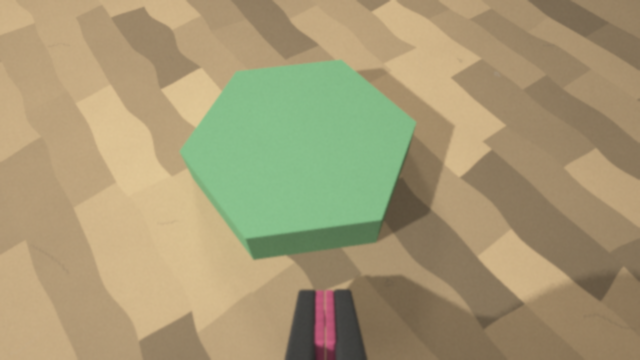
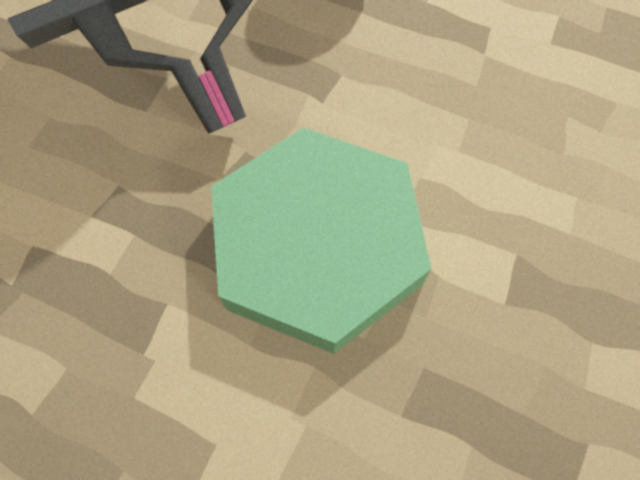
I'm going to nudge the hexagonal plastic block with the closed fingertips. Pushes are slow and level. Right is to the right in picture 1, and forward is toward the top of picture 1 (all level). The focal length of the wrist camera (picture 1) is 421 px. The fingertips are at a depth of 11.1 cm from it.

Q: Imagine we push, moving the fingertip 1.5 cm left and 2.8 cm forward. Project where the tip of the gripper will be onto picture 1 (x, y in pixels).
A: [273, 215]

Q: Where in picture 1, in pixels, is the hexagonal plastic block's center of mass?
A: [301, 151]

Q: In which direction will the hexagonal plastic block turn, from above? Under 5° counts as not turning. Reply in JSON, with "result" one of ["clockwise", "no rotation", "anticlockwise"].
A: {"result": "clockwise"}

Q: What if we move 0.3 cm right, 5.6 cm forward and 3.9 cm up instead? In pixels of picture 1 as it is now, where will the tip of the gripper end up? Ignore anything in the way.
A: [333, 47]

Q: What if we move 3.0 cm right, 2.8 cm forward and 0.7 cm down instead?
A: [421, 224]

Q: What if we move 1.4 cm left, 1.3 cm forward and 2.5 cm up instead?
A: [264, 223]
